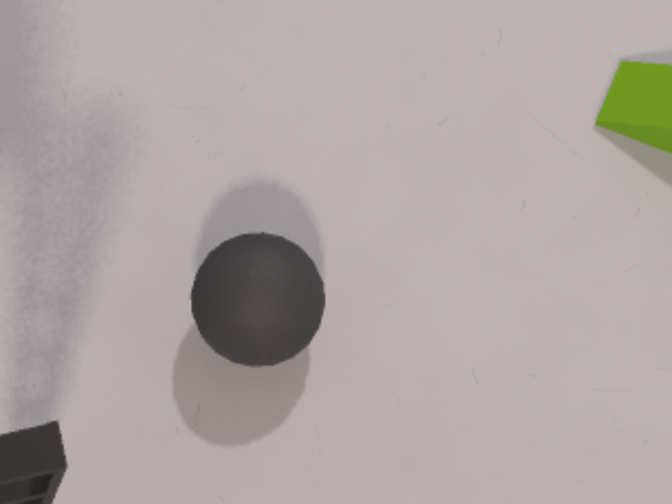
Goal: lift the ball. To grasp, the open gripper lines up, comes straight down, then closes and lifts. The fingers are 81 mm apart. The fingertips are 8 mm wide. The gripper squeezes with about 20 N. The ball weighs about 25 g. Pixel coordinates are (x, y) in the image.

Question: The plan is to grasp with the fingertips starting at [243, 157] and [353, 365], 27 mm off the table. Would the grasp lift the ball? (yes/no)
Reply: no
